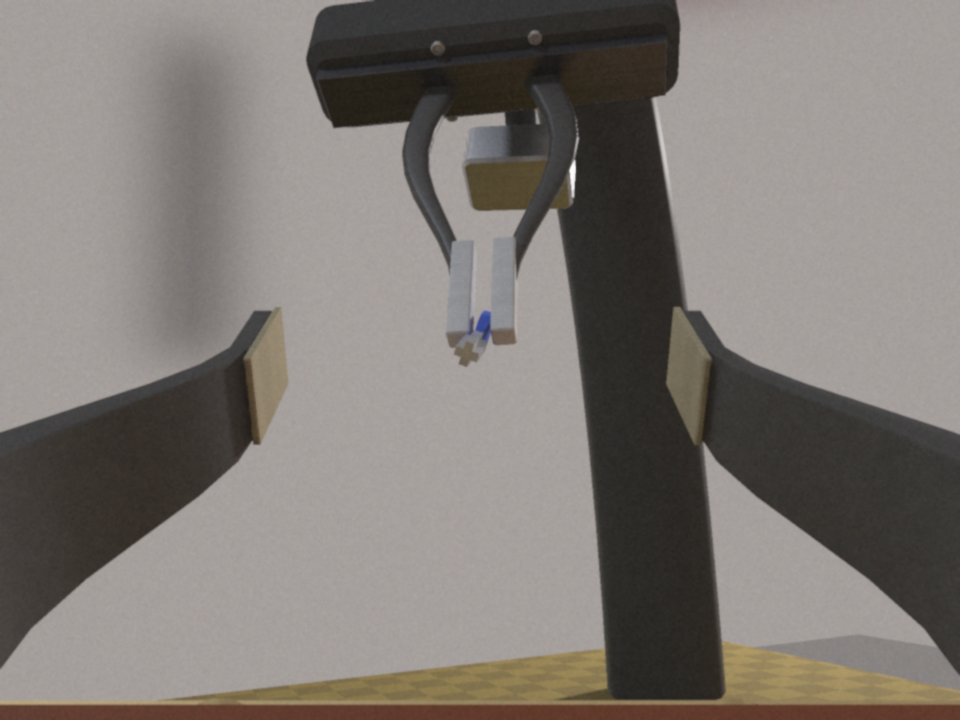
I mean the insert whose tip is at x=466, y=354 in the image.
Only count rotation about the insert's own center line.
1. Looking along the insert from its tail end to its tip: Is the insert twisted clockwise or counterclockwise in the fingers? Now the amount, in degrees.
counterclockwise, 22 deg

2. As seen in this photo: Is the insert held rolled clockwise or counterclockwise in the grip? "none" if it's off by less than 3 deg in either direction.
clockwise

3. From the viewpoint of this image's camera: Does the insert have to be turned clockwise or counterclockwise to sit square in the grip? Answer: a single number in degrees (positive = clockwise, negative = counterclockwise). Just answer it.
-22

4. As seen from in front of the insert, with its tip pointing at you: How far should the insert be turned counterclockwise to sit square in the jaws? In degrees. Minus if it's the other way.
22

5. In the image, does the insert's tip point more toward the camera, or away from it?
toward
